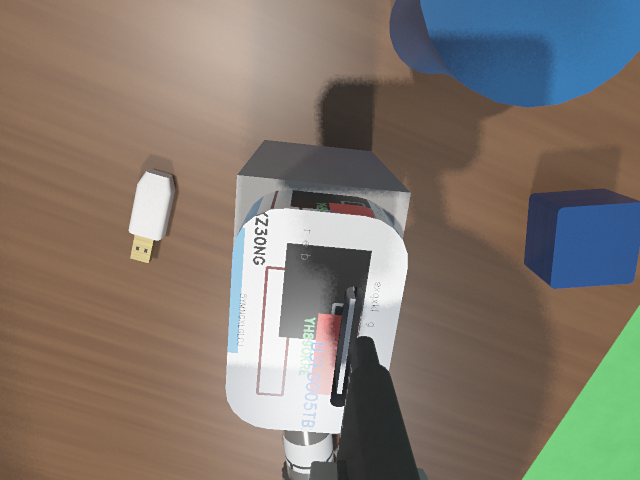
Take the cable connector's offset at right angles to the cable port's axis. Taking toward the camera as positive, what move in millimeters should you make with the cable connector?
3 mm

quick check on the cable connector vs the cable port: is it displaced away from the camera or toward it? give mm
away from the camera, 3 mm
